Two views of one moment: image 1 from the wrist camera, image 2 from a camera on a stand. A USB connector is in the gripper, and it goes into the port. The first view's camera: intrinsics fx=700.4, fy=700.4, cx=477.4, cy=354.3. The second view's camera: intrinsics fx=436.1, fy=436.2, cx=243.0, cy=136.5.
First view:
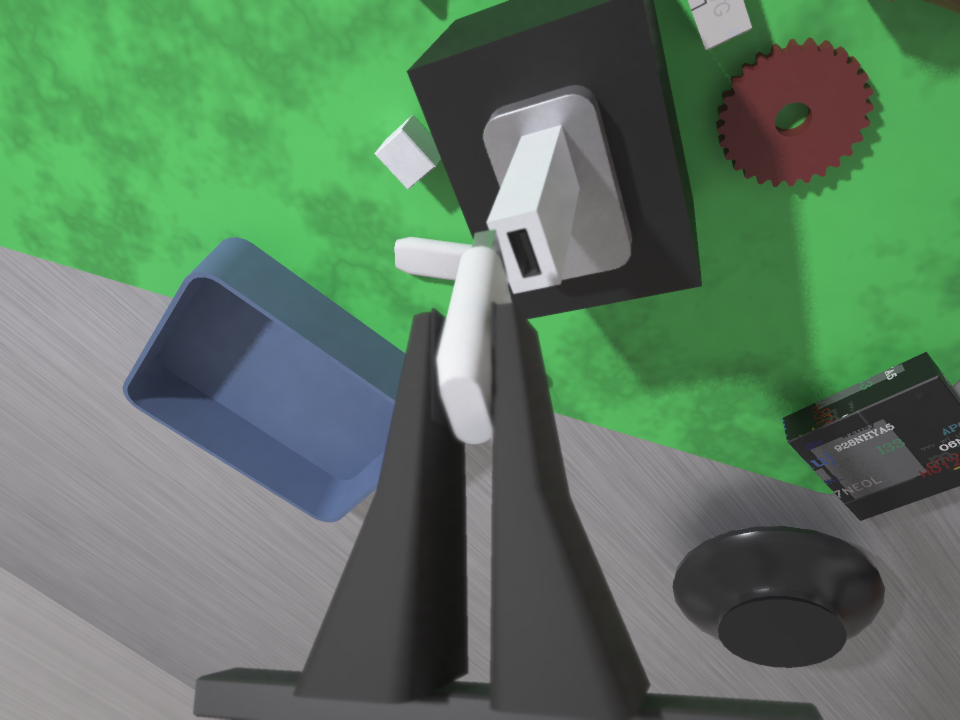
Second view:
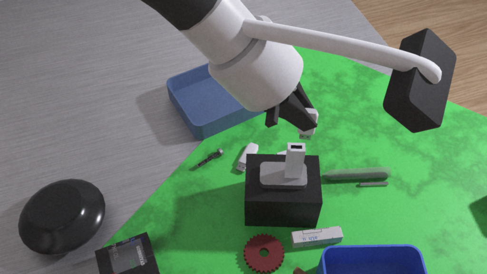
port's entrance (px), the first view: [524, 253]
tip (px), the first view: [492, 256]
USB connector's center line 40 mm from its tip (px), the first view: [473, 373]
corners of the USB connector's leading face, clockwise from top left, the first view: [474, 232], [495, 228], [509, 279], [488, 283]
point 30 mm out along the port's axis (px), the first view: [502, 330]
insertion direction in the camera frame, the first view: [0.19, -0.60, 0.77]
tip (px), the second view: [304, 137]
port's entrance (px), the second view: [296, 147]
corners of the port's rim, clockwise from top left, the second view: [290, 145], [302, 145], [302, 148], [290, 148]
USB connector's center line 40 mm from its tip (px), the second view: [308, 116]
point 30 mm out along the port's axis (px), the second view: [299, 129]
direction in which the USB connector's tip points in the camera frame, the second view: [0.02, 0.53, 0.85]
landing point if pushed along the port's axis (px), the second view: [303, 145]
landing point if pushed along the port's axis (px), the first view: [502, 227]
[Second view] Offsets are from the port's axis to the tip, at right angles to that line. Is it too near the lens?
No
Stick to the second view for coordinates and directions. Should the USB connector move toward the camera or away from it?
toward
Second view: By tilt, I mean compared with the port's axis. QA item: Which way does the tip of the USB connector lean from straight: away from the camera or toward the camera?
The tip leans 6.1° away from the camera.
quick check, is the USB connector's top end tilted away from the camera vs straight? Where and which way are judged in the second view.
no
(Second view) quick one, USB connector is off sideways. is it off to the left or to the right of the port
to the right
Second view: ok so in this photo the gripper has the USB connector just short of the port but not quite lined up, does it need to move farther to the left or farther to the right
farther to the left
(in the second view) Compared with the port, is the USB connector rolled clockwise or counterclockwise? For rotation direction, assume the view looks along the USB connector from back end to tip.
clockwise
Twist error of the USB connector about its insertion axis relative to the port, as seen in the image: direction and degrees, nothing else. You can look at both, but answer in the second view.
clockwise 5.7°
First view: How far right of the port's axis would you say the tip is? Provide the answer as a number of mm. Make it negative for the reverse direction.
-6.4
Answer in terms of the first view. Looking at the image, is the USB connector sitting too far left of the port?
Yes
